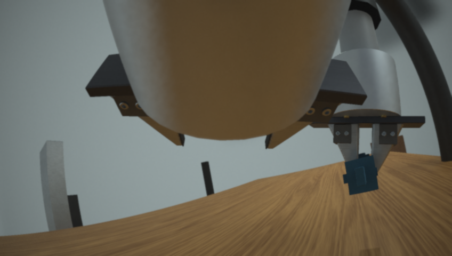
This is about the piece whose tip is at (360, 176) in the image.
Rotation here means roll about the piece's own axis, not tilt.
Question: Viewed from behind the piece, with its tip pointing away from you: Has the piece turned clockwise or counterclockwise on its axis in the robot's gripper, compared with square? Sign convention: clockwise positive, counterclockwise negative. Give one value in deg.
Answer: 16
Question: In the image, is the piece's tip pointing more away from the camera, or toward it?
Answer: toward
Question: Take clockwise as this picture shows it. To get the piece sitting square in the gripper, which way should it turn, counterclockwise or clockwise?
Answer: clockwise
